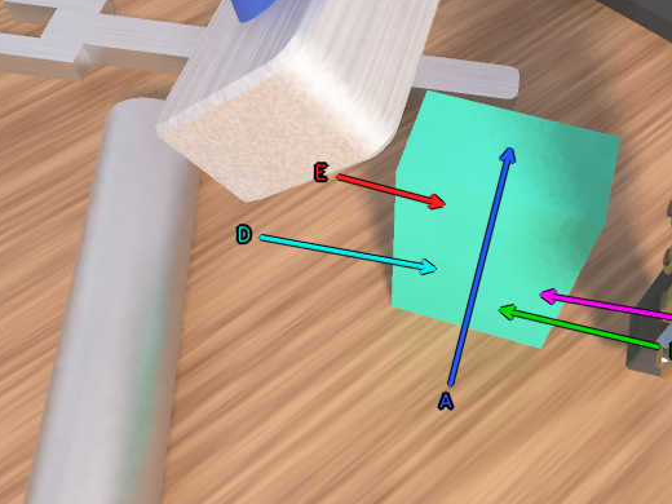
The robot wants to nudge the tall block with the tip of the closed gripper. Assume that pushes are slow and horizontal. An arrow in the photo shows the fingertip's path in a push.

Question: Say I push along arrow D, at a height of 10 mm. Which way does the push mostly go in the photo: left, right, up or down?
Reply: right

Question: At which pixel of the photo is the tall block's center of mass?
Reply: (490, 233)

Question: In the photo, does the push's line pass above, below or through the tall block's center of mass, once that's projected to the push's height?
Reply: Through it

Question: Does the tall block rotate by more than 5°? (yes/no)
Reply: no
